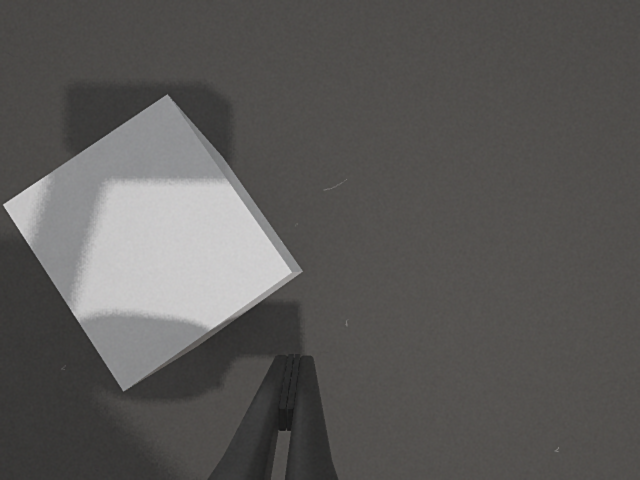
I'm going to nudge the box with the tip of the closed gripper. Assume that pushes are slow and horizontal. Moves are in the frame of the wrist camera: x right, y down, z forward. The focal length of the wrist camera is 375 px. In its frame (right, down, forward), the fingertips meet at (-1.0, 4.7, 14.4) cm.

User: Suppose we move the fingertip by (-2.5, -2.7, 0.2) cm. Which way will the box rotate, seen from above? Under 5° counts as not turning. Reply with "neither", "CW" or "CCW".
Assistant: neither

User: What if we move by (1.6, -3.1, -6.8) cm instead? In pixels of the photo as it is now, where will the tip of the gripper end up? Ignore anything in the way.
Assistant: (350, 322)
